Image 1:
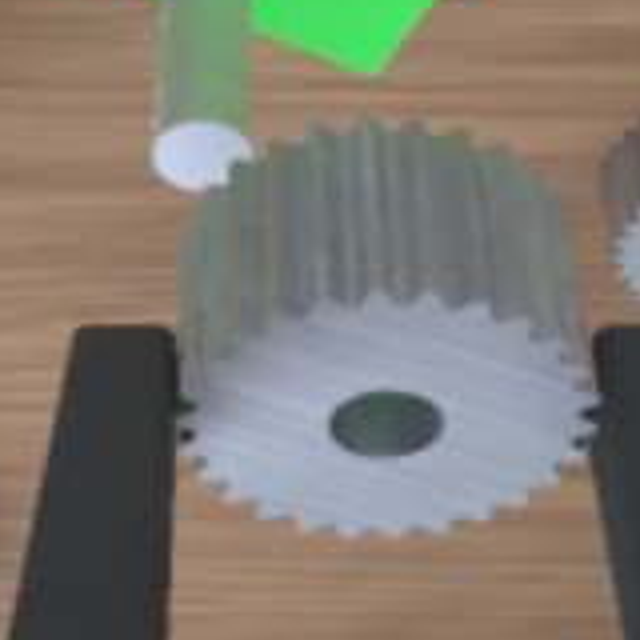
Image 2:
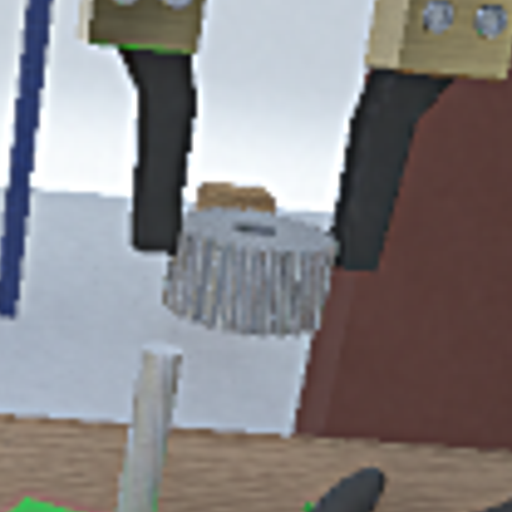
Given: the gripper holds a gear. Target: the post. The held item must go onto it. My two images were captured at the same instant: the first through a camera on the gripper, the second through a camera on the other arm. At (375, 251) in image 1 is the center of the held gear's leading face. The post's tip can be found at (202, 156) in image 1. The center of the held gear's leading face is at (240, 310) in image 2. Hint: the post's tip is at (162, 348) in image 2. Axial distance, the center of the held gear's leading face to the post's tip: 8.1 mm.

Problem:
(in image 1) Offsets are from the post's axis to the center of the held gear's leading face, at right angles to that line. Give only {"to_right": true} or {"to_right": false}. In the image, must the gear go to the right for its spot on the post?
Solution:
{"to_right": false}

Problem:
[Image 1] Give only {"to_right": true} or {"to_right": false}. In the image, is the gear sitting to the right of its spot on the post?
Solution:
{"to_right": true}

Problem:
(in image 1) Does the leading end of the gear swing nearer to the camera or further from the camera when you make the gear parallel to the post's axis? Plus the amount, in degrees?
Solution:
1° further

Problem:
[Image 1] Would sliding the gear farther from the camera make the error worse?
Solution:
Yes

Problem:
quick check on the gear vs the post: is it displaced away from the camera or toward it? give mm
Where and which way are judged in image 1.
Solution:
away from the camera, 1.3 mm
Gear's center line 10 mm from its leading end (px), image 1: (382, 371)
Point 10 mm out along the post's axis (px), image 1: (199, 263)
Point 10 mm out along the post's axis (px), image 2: (171, 292)
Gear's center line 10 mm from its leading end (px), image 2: (251, 253)
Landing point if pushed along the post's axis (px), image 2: (232, 356)
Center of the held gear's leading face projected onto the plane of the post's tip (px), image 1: (369, 166)
